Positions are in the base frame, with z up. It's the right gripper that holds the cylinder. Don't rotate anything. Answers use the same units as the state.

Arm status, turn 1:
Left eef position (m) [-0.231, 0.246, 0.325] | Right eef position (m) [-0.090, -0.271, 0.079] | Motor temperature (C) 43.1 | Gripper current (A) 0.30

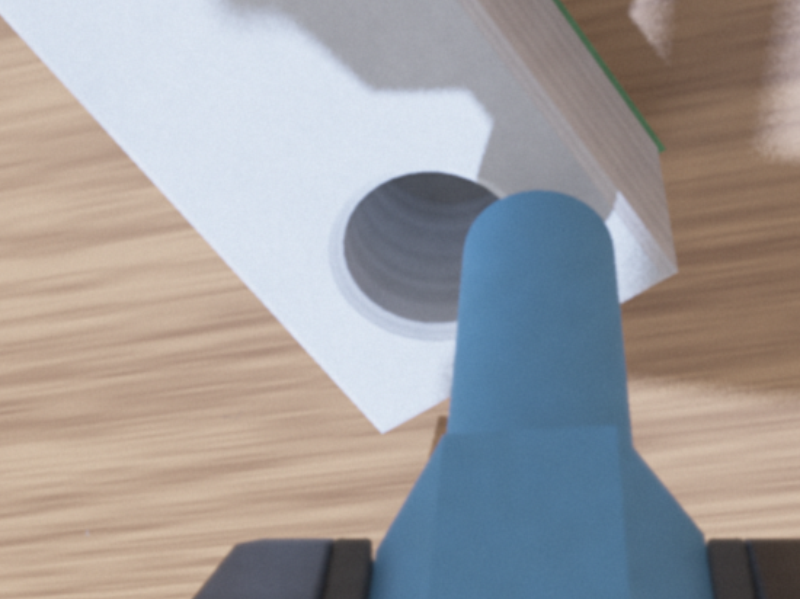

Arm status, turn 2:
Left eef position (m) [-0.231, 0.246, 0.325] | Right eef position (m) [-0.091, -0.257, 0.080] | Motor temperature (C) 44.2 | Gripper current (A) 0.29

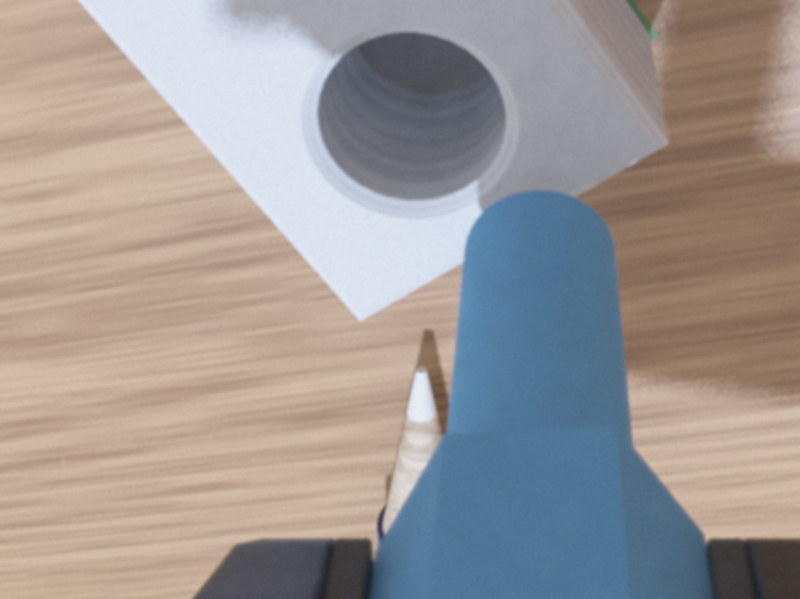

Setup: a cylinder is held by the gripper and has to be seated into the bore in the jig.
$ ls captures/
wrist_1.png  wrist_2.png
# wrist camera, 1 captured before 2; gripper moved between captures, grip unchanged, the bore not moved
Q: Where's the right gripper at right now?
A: [-0.091, -0.257, 0.080]

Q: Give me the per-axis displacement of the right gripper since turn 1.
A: [-0.001, 0.014, 0.001]

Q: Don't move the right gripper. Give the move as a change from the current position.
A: [0.000, 0.000, 0.000]
